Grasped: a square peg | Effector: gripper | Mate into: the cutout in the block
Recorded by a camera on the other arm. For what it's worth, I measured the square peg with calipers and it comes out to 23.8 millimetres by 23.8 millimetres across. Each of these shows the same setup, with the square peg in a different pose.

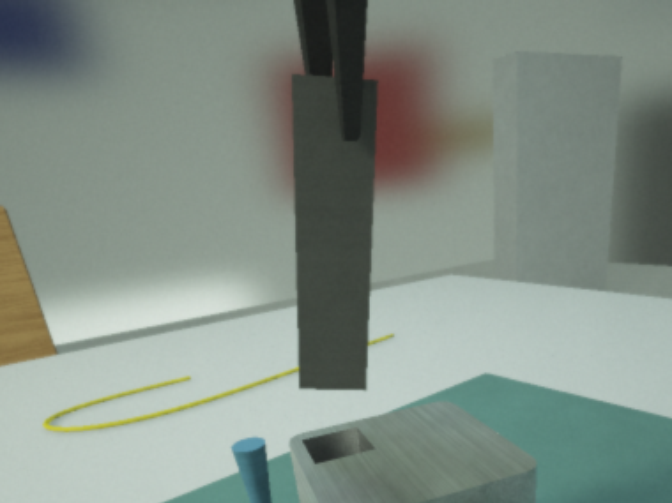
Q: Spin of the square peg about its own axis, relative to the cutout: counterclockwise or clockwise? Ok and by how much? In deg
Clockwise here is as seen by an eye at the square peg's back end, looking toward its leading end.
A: 16° clockwise

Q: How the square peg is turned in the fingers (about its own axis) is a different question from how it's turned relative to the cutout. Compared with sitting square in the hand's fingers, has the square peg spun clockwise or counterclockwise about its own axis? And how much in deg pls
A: 16° clockwise

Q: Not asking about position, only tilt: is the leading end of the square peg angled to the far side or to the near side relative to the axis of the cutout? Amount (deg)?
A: 3° to the far side

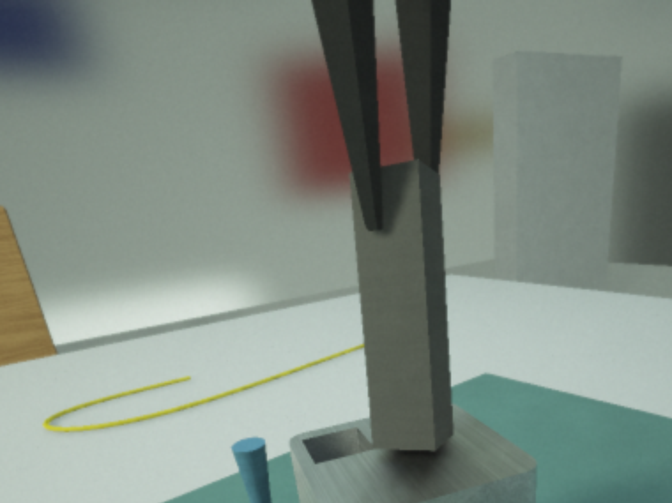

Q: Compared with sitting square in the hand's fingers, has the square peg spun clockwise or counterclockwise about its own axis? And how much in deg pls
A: 17° counterclockwise

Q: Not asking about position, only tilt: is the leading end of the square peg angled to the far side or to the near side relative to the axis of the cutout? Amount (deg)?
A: 12° to the near side

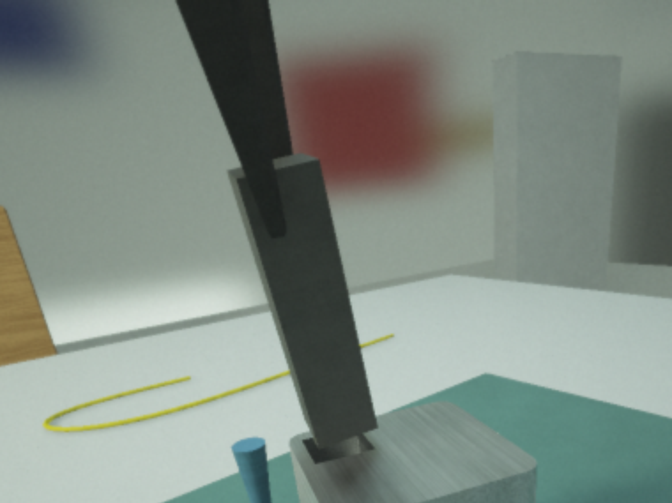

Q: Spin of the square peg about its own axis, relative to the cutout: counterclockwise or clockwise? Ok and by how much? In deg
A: 1° clockwise

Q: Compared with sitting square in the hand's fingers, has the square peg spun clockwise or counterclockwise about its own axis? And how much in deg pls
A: 21° counterclockwise

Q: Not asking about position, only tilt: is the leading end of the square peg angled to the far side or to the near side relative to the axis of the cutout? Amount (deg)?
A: 10° to the far side
